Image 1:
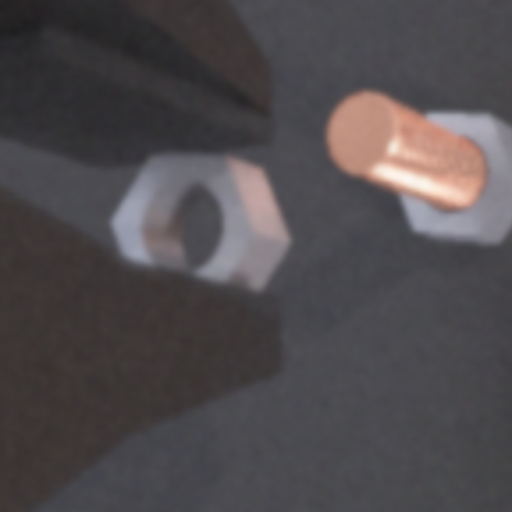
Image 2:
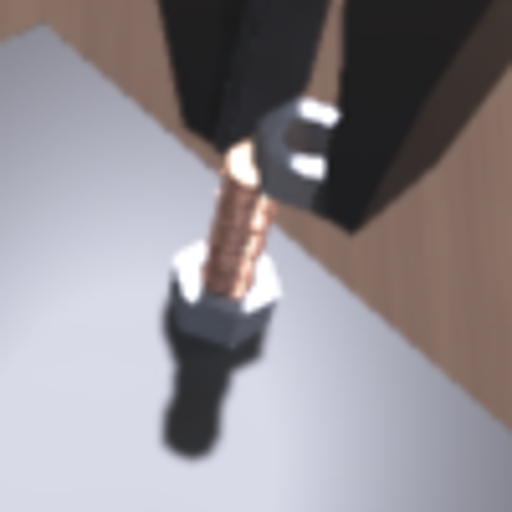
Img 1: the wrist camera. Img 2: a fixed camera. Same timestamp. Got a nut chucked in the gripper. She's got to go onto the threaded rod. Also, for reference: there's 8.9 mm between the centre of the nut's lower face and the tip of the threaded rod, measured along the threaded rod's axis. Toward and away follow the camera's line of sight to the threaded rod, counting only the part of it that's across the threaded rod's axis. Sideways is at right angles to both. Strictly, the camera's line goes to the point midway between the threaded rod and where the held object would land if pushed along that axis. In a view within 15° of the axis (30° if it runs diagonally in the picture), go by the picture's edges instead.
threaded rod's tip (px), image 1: [362, 132]
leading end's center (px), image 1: [221, 238]
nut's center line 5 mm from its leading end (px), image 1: [183, 227]
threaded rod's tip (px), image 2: [256, 165]
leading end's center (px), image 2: [301, 177]
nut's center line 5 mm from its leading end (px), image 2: [312, 139]
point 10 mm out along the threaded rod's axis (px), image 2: [275, 92]
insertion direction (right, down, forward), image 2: [-0.09, 0.70, 0.71]
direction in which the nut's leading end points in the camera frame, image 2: [-0.11, 0.70, 0.70]
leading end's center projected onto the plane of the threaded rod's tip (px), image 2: [283, 241]
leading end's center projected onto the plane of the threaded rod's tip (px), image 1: [285, 256]

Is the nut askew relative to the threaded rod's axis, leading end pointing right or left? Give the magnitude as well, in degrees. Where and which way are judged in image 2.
0.9° left

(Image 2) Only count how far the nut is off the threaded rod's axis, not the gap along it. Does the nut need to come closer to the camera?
No.

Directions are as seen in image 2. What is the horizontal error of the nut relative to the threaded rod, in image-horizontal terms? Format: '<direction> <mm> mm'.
right 4.6 mm

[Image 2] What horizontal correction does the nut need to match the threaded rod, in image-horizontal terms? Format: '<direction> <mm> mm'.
left 4.6 mm

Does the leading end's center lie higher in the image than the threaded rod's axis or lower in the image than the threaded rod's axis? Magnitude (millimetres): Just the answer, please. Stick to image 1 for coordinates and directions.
10.4 mm lower

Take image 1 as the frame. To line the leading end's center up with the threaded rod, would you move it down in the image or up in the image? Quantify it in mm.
10.4 mm up
